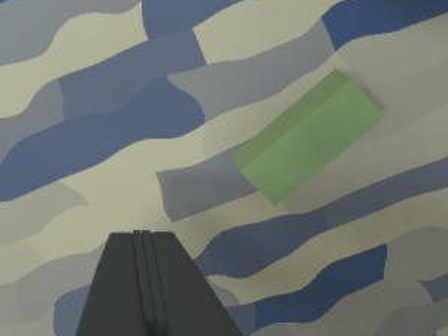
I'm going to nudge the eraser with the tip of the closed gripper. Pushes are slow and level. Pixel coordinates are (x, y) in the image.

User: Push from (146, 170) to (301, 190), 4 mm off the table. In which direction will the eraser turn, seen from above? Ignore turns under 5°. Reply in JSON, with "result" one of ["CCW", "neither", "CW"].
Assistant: {"result": "CCW"}
